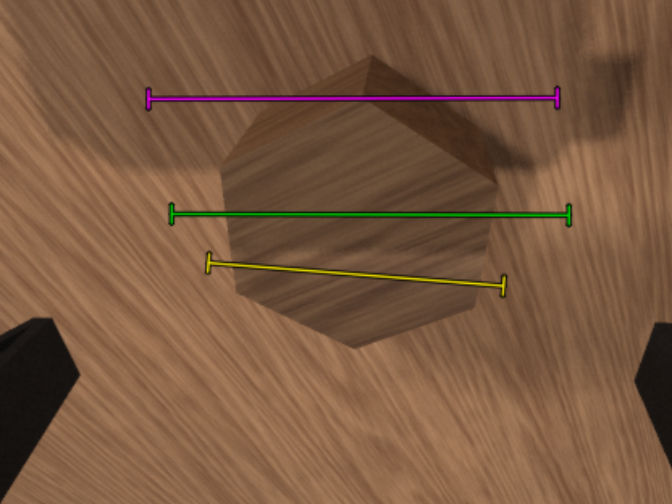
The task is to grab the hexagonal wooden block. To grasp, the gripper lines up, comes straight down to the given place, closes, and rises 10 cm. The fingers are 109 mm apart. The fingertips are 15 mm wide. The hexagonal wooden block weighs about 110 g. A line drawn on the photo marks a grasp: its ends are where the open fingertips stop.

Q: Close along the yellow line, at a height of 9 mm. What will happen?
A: It slips out as the fingers close.
